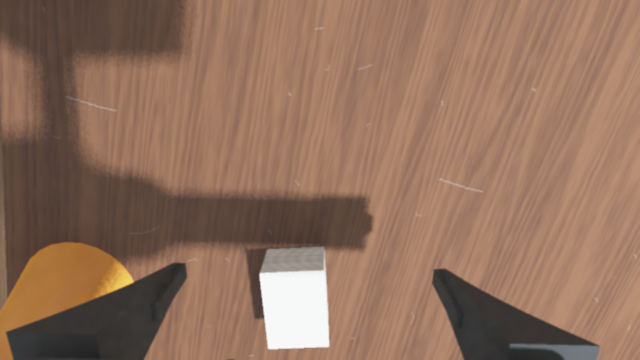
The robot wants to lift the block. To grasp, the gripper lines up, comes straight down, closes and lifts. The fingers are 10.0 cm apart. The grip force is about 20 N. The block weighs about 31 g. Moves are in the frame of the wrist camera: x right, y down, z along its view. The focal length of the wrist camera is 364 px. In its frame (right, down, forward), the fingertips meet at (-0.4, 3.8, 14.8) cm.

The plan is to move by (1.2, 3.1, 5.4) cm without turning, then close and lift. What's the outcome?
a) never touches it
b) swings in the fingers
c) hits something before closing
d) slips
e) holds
e

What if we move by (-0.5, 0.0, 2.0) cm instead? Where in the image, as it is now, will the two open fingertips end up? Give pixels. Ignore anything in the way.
(192, 259) and (408, 264)

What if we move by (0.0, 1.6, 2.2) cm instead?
(204, 292) and (418, 297)

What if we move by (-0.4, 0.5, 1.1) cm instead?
(186, 275) and (415, 280)
